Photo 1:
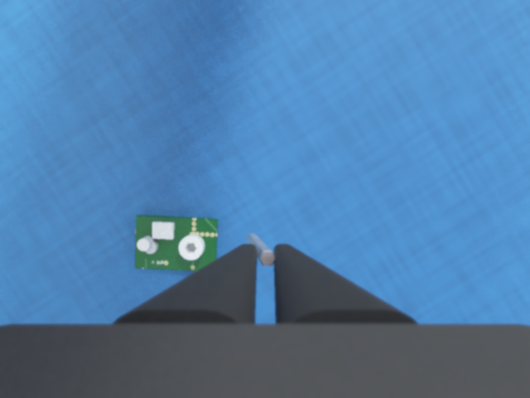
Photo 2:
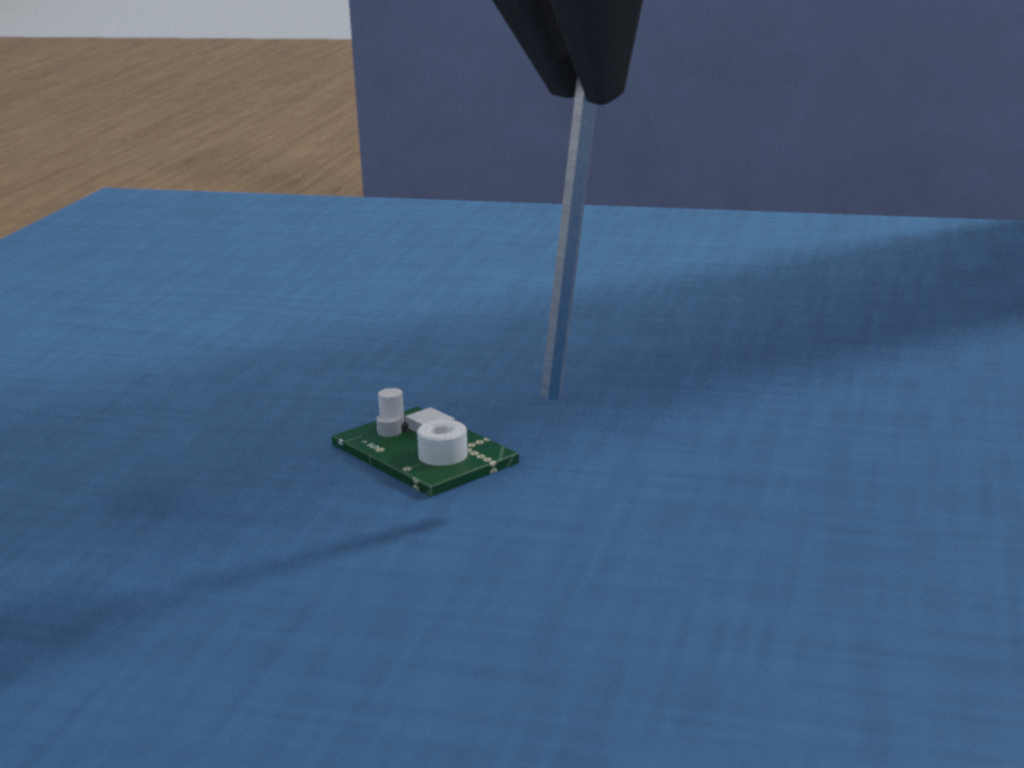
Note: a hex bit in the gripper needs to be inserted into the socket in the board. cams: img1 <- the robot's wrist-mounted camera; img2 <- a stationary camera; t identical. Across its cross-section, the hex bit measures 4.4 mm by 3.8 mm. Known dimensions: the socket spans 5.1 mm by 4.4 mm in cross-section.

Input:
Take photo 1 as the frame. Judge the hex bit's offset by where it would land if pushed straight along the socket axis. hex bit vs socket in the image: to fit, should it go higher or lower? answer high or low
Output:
low
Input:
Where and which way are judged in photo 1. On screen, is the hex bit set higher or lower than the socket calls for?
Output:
higher
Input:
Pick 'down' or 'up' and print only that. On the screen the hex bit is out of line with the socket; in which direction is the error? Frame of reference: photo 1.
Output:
up
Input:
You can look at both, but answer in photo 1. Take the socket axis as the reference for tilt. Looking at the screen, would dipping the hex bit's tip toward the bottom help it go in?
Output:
No
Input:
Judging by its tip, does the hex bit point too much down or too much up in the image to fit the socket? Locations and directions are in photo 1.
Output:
down
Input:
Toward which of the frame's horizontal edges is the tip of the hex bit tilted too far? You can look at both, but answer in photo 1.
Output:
Toward the bottom edge
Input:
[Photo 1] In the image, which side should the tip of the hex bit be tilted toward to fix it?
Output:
Right
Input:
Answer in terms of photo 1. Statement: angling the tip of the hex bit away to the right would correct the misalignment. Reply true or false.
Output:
true
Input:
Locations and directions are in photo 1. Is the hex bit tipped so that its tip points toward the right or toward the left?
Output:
Its tip points toward the left.
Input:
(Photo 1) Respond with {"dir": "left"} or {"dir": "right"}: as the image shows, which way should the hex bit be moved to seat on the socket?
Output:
{"dir": "left"}
